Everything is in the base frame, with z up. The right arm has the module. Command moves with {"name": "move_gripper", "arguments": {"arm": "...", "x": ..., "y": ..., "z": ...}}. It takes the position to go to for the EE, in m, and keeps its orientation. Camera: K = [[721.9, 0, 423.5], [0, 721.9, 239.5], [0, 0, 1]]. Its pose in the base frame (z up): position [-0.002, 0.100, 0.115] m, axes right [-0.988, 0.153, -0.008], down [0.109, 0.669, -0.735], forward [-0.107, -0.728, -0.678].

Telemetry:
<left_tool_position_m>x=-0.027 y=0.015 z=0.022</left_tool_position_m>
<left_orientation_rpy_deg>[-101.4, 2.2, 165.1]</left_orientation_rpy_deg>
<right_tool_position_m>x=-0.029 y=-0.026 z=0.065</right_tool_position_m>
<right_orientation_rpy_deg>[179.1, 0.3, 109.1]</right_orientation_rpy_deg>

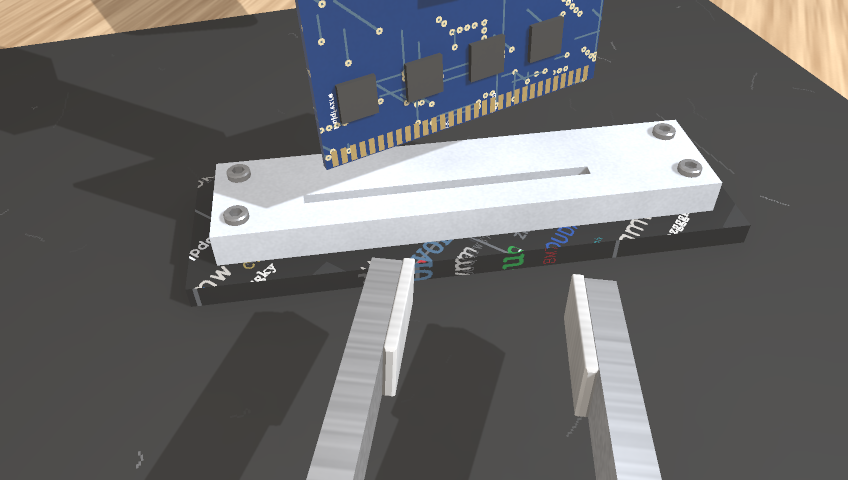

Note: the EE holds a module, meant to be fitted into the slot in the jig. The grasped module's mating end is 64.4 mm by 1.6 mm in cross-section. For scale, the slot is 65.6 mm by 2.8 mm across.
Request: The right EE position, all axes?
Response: x=-0.029 y=-0.026 z=0.065
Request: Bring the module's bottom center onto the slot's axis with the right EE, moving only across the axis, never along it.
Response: {"name": "move_gripper", "arguments": {"arm": "right", "x": -0.026, "y": -0.026, "z": 0.065}}
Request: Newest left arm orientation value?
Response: [-101.4, 2.2, 165.1]
